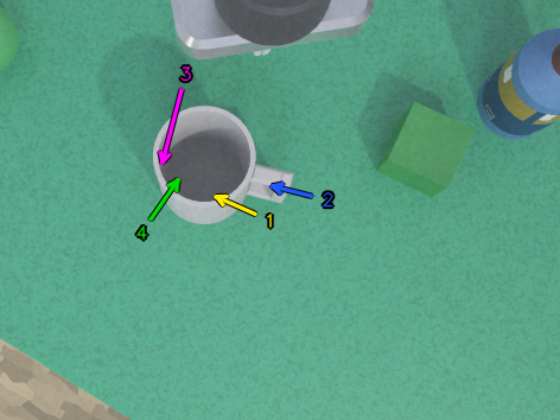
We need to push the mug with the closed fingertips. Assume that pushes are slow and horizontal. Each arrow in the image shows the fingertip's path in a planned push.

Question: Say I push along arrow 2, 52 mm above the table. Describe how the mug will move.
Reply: It slides along with almost no turn.
